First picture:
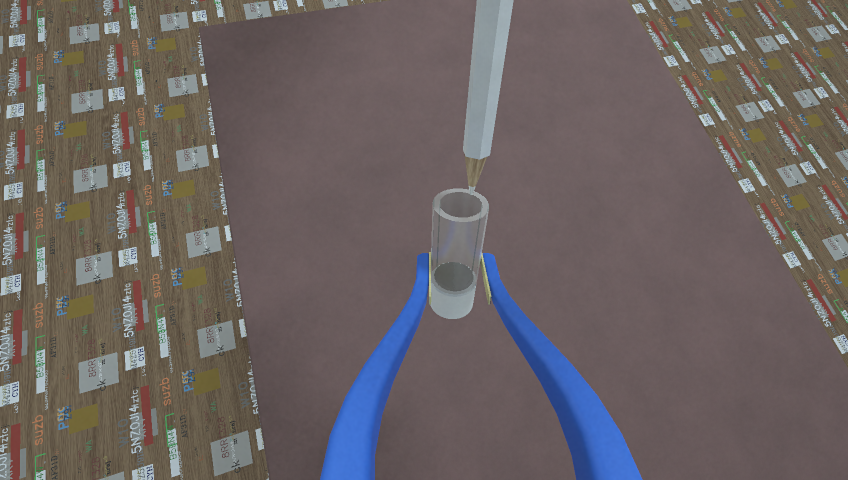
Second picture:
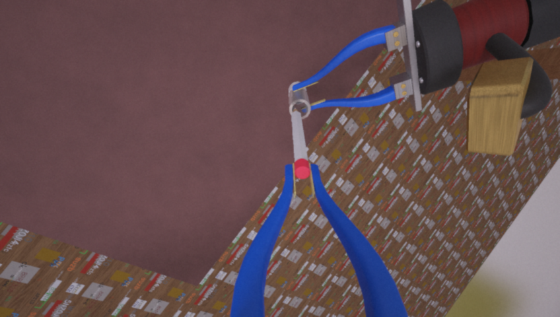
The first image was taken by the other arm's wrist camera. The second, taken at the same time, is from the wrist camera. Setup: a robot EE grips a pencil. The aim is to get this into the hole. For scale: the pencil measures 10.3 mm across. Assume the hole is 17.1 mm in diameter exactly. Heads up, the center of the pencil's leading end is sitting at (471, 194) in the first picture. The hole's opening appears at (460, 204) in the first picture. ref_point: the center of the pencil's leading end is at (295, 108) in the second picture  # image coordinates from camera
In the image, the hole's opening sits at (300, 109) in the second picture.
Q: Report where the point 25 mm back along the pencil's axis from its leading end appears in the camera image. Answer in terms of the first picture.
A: (478, 135)
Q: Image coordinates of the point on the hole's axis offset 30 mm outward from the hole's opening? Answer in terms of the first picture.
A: (467, 132)
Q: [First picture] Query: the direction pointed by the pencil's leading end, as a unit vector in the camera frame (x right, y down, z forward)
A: [-0.02, 0.73, 0.68]
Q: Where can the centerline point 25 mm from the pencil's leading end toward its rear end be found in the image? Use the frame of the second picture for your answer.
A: (296, 118)
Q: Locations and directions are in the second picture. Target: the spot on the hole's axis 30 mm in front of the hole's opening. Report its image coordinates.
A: (301, 122)
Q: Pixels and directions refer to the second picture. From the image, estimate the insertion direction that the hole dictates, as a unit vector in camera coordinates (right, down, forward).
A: [0.00, -0.58, 0.82]
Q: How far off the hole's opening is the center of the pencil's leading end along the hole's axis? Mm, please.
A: 2.1 mm
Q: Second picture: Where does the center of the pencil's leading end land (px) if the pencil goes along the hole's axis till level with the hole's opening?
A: (295, 107)
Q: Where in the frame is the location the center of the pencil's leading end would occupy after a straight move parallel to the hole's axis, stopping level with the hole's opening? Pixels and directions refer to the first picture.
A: (470, 198)
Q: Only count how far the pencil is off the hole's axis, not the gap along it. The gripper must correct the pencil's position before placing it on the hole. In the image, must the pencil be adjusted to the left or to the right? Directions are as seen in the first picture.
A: To the left
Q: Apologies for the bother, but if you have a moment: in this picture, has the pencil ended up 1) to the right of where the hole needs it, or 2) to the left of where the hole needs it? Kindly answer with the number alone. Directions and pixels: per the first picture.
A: 1
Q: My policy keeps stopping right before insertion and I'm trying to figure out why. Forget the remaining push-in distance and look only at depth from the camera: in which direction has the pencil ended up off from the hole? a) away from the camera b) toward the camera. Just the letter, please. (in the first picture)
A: a
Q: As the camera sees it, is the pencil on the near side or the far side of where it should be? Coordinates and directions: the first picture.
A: the far side
